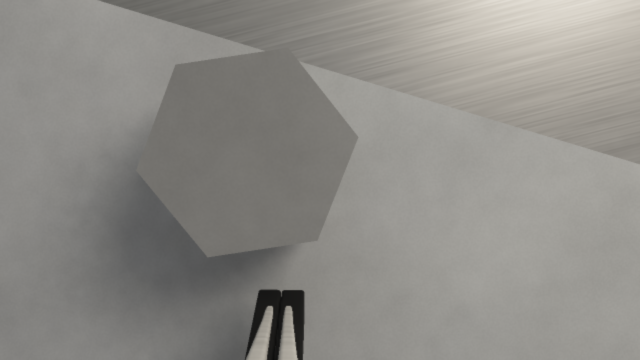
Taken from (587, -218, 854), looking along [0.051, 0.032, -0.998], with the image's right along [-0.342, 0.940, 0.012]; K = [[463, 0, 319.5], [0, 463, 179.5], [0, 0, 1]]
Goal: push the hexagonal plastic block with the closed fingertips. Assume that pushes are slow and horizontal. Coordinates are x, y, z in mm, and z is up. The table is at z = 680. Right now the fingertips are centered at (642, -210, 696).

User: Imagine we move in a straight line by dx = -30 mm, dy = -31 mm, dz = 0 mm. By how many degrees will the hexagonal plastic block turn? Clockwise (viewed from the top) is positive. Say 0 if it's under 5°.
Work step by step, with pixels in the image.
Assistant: The push goes from (281, 309) to (226, 197).
In the image, it goes mostly up.
The center of mass is at (256, 153).
The push's line passes left of the center of mass.
Pushing up, left of the center of mass, turns it clockwise.
Answer: 20

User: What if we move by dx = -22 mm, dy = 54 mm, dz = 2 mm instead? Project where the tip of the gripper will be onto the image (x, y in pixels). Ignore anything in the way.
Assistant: (450, 304)
